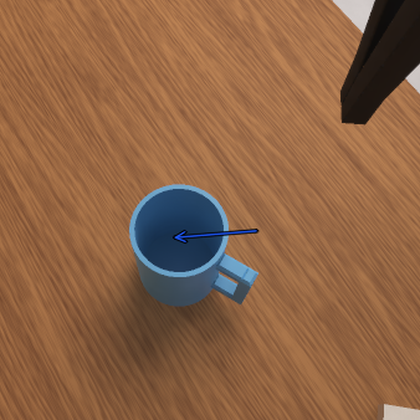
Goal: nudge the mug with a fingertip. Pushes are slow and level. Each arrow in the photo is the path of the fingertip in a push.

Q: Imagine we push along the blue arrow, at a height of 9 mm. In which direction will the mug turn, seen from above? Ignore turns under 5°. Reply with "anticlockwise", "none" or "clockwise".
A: anticlockwise
